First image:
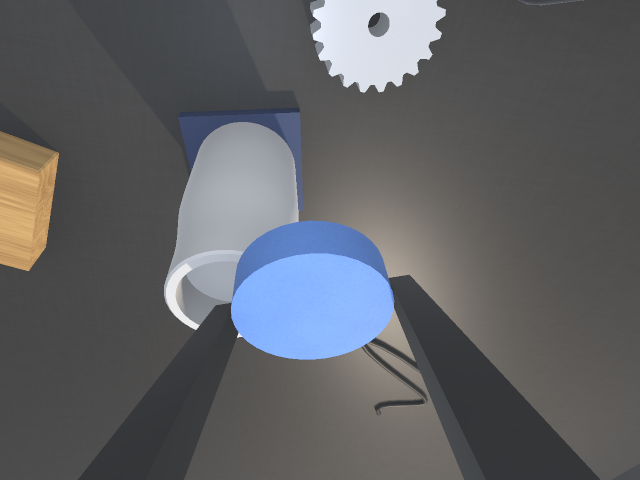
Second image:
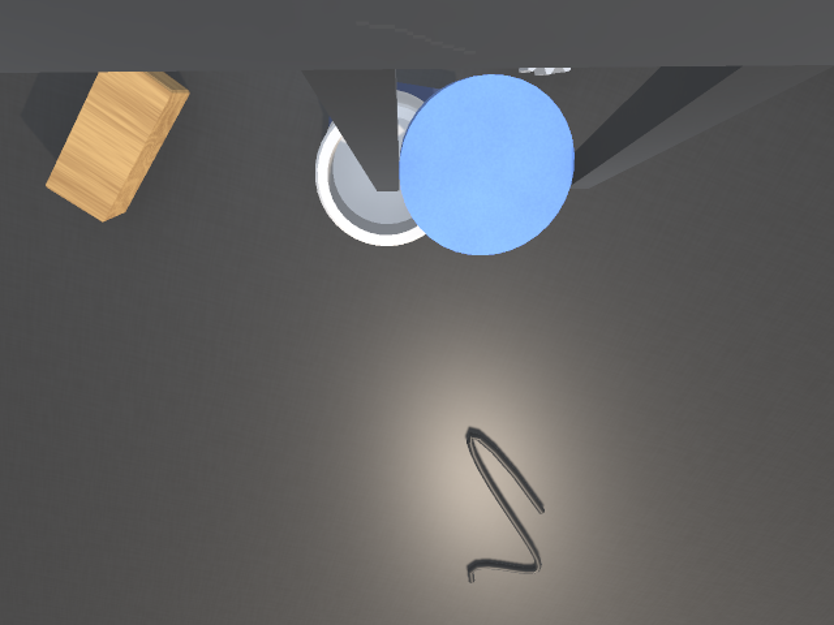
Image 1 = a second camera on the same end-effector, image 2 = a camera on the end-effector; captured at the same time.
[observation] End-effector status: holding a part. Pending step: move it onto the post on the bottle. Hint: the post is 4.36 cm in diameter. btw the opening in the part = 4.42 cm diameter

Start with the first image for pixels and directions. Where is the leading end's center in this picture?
(310, 279)
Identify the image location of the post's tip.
(230, 299)
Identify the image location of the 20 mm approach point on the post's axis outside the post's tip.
(224, 350)
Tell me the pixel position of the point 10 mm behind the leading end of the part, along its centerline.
(312, 302)
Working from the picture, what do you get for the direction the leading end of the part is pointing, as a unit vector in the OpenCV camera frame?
[-0.06, -0.64, 0.76]
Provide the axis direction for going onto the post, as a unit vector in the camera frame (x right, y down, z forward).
[-0.07, -0.64, 0.77]
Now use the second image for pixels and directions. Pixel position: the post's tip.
(386, 178)
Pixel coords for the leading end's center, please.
(479, 164)
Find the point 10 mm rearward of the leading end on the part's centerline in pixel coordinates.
(484, 169)
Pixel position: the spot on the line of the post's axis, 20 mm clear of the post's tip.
(385, 189)
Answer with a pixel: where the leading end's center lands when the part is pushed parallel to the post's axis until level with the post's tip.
(478, 164)
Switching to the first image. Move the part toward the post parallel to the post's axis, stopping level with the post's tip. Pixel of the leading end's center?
(310, 278)
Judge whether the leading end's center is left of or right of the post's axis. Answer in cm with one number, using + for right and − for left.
2.66
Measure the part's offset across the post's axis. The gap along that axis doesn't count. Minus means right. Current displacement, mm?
-26.6 mm
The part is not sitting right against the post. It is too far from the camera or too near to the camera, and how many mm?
Too near to the camera, by 10.8 mm.
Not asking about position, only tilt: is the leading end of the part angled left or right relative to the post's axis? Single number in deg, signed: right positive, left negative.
1
